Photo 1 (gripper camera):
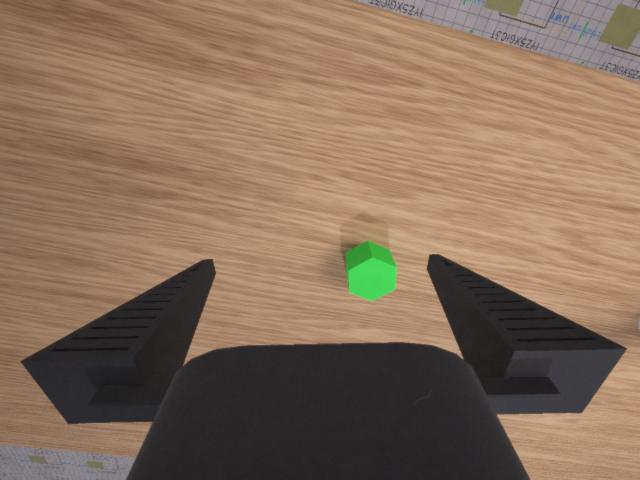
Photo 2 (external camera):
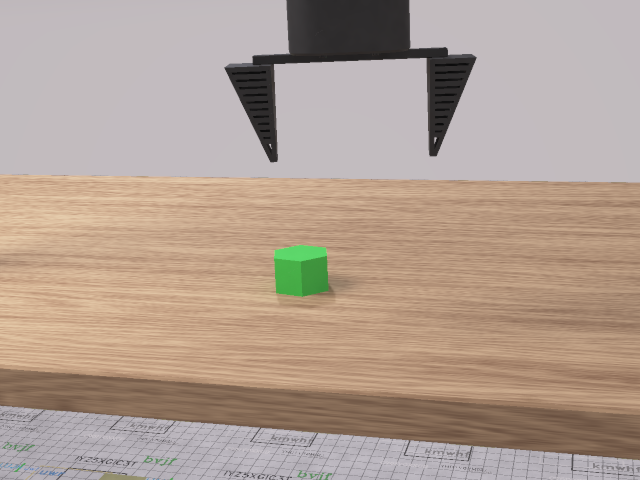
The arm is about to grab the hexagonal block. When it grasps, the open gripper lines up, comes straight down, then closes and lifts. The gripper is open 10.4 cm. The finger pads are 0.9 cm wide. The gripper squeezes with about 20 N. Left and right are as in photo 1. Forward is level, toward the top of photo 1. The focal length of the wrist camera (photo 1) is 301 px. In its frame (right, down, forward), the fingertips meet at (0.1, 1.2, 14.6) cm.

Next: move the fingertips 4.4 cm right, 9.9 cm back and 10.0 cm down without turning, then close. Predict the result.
It slips out as the fingers close.
